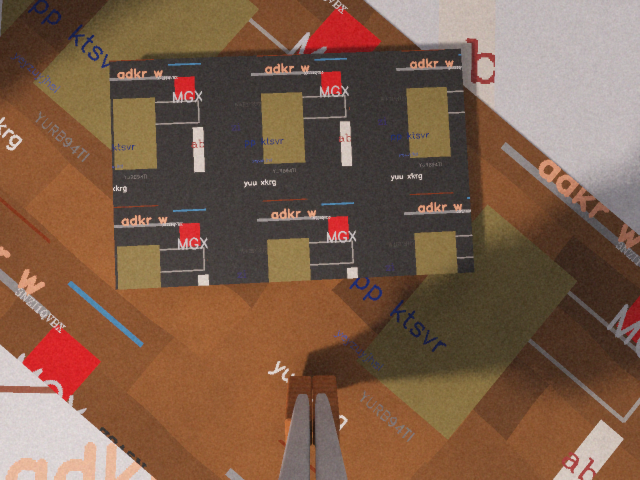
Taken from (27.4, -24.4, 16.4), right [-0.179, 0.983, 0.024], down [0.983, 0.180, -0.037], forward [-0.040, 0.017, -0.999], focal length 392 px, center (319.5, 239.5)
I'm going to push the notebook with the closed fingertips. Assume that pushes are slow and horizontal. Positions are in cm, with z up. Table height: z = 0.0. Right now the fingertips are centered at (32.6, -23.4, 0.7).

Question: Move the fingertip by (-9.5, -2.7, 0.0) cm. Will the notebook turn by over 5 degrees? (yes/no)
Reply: no

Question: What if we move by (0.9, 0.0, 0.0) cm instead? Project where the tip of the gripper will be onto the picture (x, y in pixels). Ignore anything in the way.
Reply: (308, 409)
